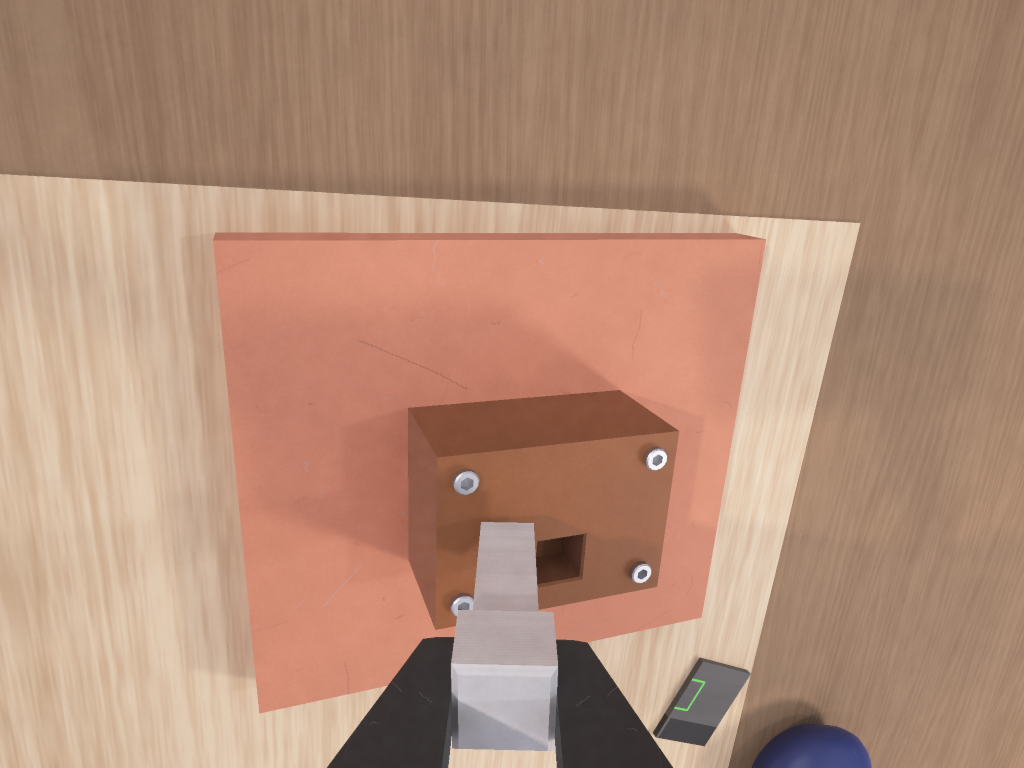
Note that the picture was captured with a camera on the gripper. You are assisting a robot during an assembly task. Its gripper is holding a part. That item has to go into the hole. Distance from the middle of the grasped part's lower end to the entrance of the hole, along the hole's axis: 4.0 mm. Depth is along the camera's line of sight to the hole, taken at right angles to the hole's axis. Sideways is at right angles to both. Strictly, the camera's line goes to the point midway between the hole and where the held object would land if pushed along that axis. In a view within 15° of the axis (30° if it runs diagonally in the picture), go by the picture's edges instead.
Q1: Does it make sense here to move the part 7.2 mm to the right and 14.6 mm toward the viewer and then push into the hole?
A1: Not yet. That move goes the wrong way. Tilt the part's tail end 16.0 deg to the right and 13.1 deg away from the viewer, pivoting on its tip. Move the part 7.2 mm to the right and 14.6 mm away from the viewer. Then guide it straight in.
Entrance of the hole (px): (559, 560)
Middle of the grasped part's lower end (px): (506, 545)
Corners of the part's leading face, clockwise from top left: (481, 521), (533, 523), (532, 569), (480, 568)
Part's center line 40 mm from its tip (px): (504, 692)
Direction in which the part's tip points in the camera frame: [0.01, -0.30, 0.95]
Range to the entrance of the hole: 15.1 cm
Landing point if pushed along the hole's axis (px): (500, 535)
